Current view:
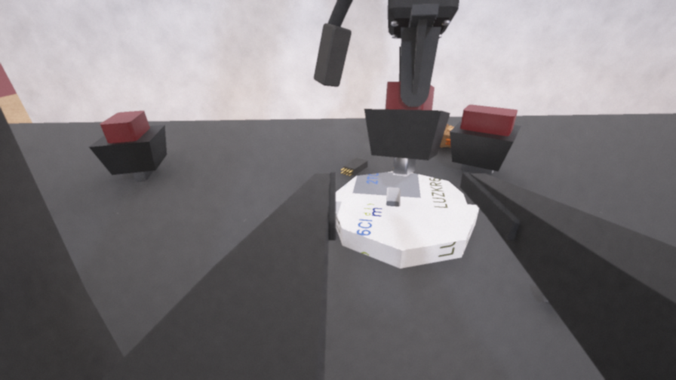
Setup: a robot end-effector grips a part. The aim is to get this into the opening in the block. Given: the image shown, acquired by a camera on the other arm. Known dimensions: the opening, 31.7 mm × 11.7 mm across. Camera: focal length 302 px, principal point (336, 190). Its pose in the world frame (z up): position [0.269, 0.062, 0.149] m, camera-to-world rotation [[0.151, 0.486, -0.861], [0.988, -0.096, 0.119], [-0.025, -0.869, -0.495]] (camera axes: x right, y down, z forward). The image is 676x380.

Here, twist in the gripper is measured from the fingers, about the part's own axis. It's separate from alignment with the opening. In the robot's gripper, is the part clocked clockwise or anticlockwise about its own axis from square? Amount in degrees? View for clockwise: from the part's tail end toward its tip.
16° clockwise
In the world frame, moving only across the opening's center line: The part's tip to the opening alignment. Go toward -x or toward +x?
-x
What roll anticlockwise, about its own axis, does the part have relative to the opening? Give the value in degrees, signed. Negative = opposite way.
-16
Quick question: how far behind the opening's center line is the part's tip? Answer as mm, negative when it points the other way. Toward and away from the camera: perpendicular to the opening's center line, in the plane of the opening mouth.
-0.3
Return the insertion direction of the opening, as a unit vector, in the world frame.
[0.00, 0.00, -1.00]
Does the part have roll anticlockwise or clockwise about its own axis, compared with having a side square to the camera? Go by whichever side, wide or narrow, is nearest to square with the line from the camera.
Clockwise
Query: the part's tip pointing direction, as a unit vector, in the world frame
[0.26, -0.10, -0.96]
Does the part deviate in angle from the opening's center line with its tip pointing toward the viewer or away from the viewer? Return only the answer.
Toward
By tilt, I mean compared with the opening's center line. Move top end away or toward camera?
toward
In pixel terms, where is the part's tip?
(404, 172)
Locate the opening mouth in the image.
(393, 196)
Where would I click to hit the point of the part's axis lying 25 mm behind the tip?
(407, 141)
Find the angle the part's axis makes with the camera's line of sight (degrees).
81
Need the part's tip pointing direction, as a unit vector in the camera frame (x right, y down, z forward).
[-0.04, 0.97, 0.24]
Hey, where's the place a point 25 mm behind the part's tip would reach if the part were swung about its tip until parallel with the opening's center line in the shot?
(406, 143)
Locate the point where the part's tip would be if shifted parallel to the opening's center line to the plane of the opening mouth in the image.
(401, 197)
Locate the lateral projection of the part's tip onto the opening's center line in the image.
(395, 171)
